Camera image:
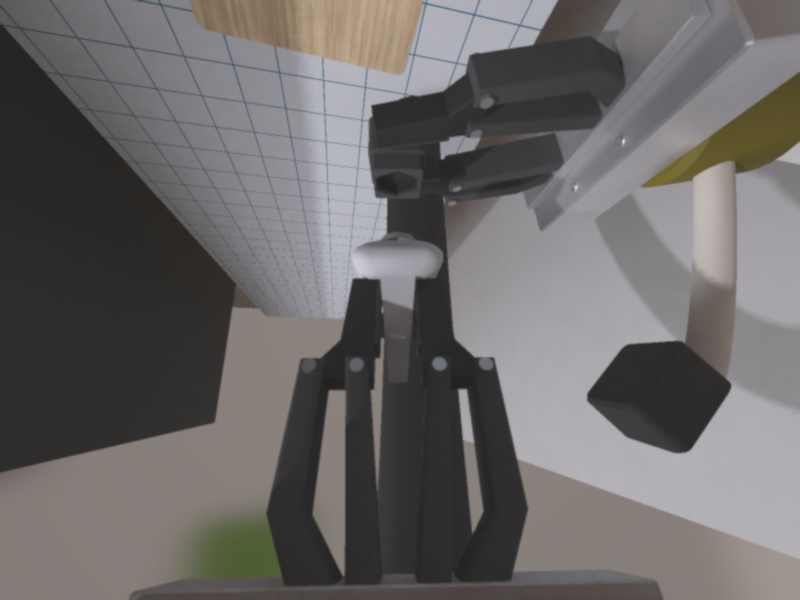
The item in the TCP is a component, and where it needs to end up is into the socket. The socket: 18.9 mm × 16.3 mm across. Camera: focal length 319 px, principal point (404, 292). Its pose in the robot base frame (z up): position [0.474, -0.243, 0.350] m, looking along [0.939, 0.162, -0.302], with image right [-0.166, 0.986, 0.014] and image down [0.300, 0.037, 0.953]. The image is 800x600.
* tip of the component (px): (397, 236)
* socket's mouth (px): (397, 184)
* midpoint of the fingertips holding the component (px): (397, 287)
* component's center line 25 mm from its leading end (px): (397, 294)
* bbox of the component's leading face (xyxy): [385, 231, 409, 241]
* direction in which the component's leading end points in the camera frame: [-0.01, -0.98, 0.20]
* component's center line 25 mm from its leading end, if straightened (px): (397, 293)
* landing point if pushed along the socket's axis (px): (397, 187)
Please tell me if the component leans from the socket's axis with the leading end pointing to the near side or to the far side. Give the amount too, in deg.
1° to the near side
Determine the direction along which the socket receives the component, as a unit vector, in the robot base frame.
[-0.10, -0.01, -1.00]
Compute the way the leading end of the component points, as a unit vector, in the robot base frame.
[-0.11, -0.01, -0.99]
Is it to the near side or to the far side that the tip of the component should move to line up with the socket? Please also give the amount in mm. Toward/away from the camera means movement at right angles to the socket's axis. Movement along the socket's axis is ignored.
2.3 mm to the near side
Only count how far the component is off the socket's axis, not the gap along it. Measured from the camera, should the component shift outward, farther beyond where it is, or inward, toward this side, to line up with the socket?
Inward
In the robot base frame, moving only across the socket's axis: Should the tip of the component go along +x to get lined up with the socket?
no
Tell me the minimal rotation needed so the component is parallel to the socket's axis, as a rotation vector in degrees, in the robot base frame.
[0, -1, 0]
